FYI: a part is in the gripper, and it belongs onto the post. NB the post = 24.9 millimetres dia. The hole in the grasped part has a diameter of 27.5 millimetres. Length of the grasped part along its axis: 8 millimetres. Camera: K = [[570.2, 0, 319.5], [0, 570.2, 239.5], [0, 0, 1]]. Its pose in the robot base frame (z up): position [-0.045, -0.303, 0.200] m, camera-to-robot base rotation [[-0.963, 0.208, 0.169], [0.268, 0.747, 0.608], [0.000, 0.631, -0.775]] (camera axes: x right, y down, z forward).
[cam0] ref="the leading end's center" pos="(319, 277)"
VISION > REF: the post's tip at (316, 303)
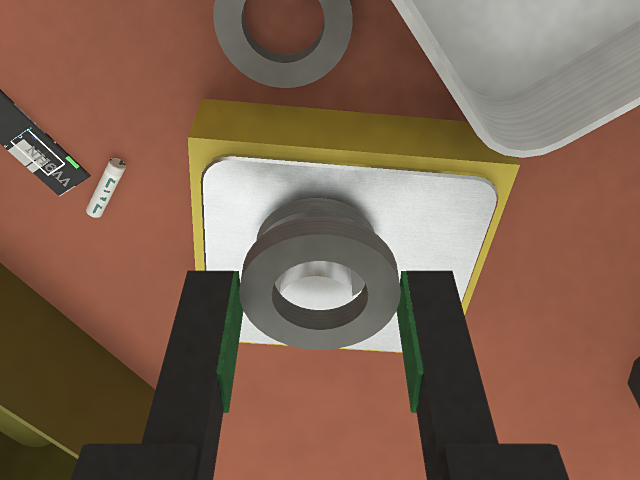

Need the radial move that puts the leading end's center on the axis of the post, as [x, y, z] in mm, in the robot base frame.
[7.6, 22.4, 0.0]
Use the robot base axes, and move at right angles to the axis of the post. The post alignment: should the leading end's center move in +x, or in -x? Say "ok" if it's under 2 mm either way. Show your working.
Move right ≈ -1.2 mm, along [-0.96, 0.27, 0.00]
Move away from the camera ≈ 23.6 mm, along [0.27, 0.96, 0.00]
x: -1.2 × -0.96 + 23.6 × 0.27 = 7.5 mm
=> +x
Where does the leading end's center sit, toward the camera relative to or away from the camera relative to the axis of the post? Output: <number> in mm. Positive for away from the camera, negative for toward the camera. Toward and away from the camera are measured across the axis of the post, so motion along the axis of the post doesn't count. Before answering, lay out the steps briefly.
Leading end at (319, 277), post at (316, 303)
Gap along the axis ≈ 12.7 mm
Pushed straight on, it lands at (319, 249)
Its miss has a component of 53.0 px toward the camera
Scale that way ≈ 2.25 px/mm
Offset = 53.0 / 2.25 = 23.6 mm
=> -23.6
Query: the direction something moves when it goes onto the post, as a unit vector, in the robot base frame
[0.00, 0.00, -1.00]
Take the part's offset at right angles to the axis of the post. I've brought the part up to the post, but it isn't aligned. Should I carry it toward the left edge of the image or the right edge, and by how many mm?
The left edge, 1.2 mm
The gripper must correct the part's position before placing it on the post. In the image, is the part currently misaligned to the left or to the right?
To the right
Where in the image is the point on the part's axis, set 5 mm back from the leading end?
(319, 289)
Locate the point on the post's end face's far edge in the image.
(316, 327)
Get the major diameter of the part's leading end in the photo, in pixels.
155 px
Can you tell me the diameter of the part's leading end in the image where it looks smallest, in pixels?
114 px
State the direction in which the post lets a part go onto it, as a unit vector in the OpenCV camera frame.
[0.00, -0.63, 0.78]
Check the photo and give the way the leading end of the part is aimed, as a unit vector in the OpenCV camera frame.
[0.00, -0.63, 0.78]
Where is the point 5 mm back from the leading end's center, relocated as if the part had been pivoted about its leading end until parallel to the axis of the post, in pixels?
(319, 289)
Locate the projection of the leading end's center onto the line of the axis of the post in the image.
(315, 331)
